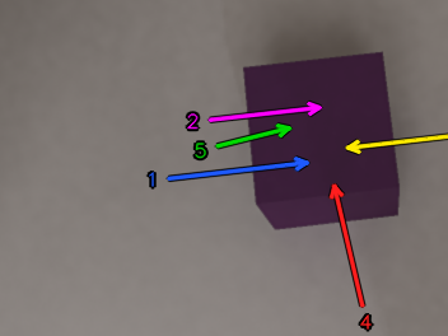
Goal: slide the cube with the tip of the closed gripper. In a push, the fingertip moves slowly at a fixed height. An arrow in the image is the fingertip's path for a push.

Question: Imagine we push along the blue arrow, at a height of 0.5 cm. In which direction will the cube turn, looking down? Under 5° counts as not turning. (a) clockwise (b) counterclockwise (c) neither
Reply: c
